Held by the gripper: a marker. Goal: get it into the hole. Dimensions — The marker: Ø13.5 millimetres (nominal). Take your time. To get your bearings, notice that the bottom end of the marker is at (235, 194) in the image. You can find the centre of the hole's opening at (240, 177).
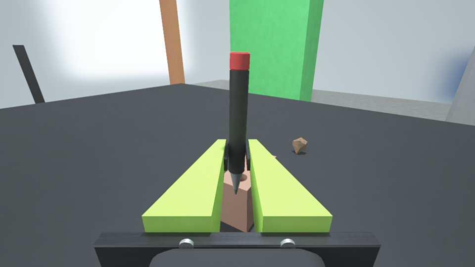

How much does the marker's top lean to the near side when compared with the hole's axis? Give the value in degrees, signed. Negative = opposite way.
0.1
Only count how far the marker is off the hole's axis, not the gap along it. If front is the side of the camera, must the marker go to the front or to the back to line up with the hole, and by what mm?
To the back, 32 mm.
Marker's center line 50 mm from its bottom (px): (237, 142)
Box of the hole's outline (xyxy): [232, 173, 247, 181]
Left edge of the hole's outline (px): (232, 177)
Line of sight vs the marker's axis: 51.0°
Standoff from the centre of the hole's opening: 5 mm
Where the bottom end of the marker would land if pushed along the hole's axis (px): (235, 198)
